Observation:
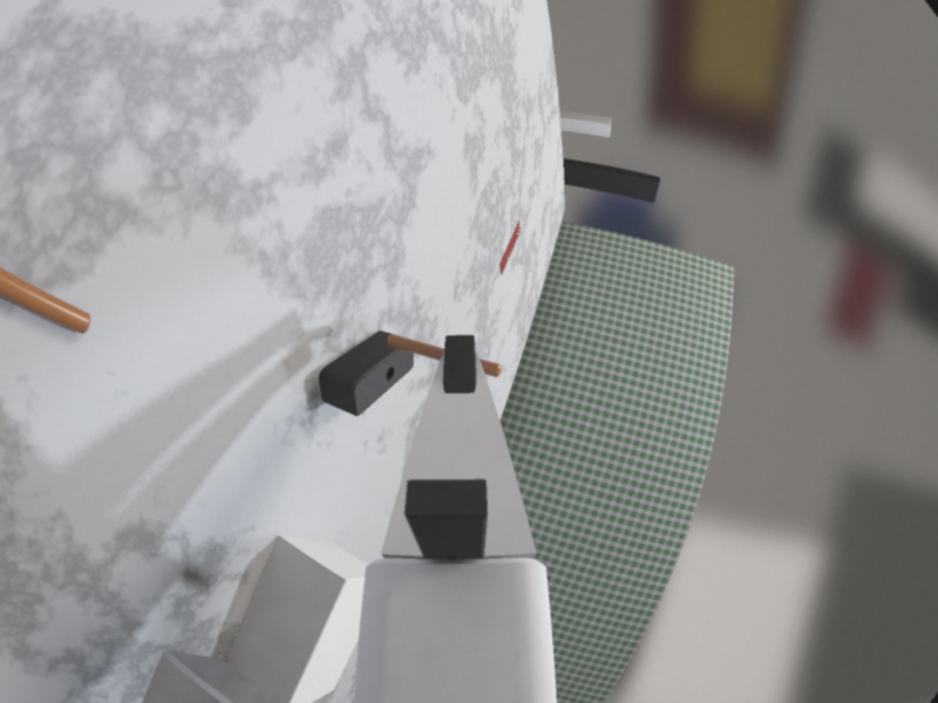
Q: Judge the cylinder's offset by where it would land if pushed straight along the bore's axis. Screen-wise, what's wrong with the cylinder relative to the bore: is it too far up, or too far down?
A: It's too far up on the screen.
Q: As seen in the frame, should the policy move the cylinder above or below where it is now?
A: Below
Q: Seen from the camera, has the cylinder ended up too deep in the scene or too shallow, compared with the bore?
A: Too shallow
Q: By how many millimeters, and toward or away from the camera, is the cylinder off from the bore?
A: 19.0 mm toward the camera.
